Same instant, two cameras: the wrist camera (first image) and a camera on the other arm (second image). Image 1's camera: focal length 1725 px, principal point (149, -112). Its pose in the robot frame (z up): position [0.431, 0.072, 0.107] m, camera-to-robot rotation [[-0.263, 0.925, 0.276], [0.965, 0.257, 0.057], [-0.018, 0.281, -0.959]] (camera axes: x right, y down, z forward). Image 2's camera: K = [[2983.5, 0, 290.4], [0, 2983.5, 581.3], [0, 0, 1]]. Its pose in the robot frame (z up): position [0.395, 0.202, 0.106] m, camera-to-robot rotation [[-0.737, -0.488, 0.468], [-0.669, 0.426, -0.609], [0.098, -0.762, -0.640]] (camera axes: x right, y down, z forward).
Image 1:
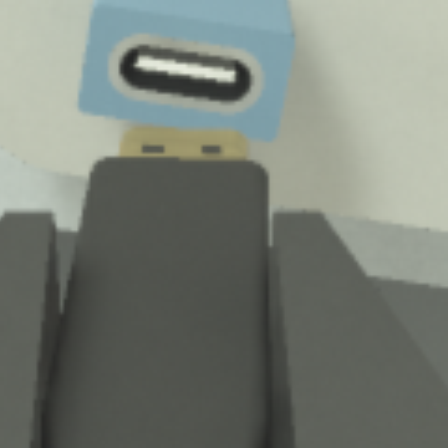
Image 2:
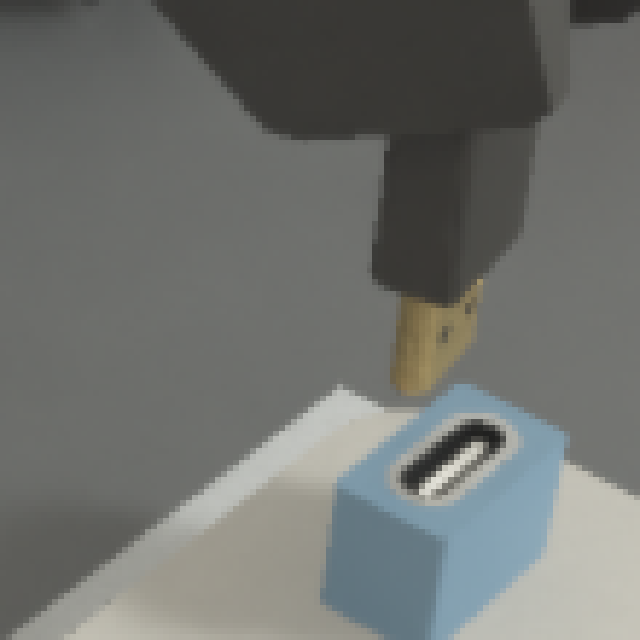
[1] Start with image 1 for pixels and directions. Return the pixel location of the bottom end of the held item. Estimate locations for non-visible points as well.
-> (184, 143)
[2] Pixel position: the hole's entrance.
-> (185, 73)
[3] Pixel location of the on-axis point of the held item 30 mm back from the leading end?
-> (157, 423)
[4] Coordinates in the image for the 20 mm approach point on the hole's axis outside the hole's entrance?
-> (186, 210)
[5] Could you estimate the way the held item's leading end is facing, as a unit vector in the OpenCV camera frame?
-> [0.06, -0.31, 0.95]
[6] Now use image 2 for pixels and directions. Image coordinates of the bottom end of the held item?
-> (431, 362)
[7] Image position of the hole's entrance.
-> (453, 458)
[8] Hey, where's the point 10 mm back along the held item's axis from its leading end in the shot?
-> (452, 213)
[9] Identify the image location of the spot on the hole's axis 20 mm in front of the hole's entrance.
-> (501, 172)
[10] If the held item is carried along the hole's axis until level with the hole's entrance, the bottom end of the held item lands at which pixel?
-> (418, 444)
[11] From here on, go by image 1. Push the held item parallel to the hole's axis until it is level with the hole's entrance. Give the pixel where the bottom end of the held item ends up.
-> (184, 106)
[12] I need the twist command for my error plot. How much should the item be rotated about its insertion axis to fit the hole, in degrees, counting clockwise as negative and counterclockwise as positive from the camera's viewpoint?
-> -9°
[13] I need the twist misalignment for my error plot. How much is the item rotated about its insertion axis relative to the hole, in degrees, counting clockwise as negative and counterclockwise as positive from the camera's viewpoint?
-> 9°
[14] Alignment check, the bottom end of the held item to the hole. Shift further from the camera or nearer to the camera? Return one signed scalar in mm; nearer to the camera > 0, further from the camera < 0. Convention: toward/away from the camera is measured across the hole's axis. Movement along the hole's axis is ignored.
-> 2
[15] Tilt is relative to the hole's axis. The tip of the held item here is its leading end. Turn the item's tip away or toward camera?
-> away
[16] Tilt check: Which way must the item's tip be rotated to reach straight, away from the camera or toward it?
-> The tip must be rotated 2° away from the camera.
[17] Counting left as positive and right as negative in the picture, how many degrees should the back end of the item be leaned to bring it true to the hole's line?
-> -3°
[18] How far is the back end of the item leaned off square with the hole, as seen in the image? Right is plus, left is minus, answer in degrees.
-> -3°
